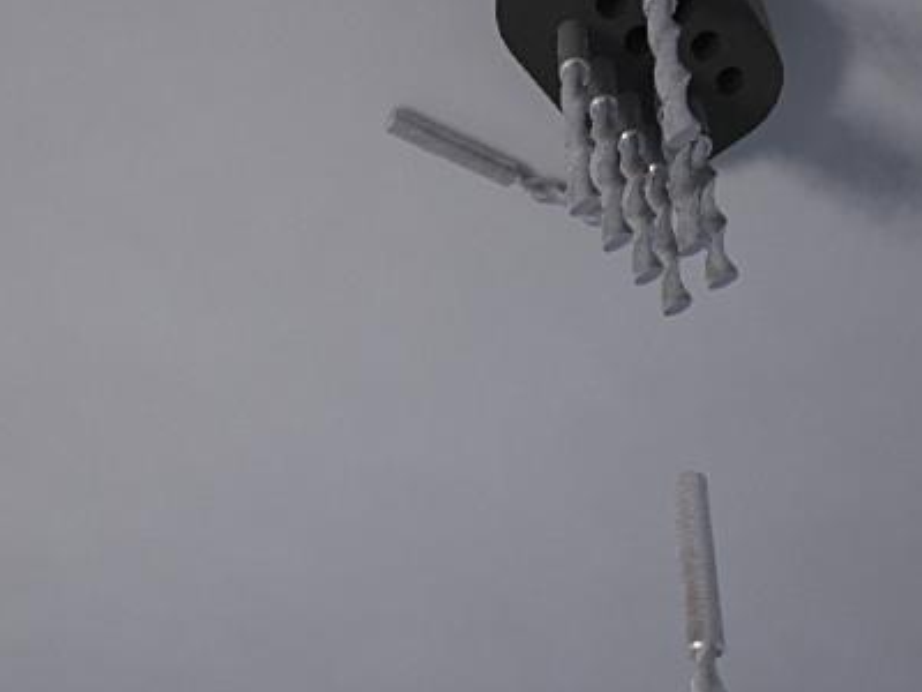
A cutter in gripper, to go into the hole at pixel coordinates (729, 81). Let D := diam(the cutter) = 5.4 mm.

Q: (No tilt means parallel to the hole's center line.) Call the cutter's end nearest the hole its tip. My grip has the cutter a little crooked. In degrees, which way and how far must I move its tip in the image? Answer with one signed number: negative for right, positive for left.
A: 2°
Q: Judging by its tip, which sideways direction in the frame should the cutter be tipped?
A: Left
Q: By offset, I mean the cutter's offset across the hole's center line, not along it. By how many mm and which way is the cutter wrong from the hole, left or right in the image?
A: 19 mm left
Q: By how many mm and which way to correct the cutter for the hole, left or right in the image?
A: 19 mm right
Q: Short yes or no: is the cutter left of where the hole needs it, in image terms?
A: Yes
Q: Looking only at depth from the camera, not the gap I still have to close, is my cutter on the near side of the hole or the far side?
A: It's on the far side.
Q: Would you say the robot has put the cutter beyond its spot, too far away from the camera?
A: Yes
